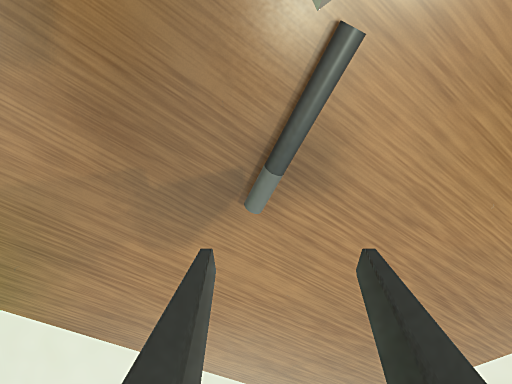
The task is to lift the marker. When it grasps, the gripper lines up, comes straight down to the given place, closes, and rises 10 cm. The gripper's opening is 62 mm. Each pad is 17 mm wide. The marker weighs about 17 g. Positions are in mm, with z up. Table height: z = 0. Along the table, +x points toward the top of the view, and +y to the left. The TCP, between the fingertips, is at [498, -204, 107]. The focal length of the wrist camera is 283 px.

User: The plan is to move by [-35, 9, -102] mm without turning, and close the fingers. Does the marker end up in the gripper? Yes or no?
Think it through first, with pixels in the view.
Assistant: Open fingertips: [224, 187] and [302, 187]
Their height above the table: 4 mm
Way in: clear.
The fingers overlap it by 12 mm from their tips.
Width at the pads: 24 mm
Once gripped, the pads press on it head-on.
Weight: about 17 g
Center of mass: [293, 135], 51 mm horizontally from the middle of where it's gripped
The pads can hold that.
Answer: Yes

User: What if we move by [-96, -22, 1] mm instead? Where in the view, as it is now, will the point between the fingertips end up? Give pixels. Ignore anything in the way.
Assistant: [312, 361]

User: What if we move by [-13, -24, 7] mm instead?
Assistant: [340, 293]
